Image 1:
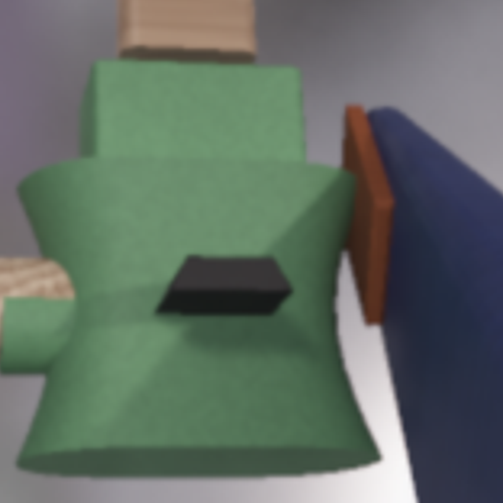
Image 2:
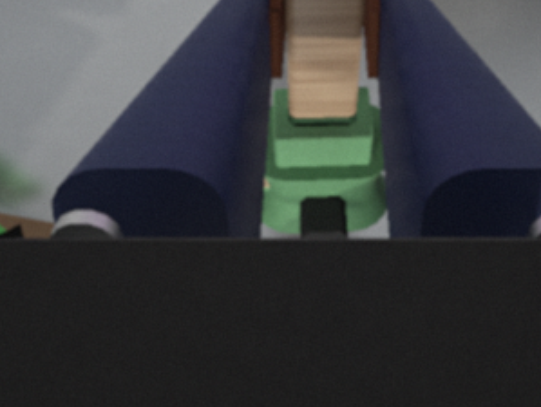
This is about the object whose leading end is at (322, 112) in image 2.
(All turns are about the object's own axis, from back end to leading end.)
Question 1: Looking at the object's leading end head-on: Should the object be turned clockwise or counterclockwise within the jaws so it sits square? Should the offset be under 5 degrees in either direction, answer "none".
clockwise
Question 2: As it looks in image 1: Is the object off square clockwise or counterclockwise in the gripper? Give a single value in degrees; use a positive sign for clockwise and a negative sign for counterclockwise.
9
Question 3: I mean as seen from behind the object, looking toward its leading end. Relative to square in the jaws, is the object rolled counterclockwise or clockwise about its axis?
clockwise
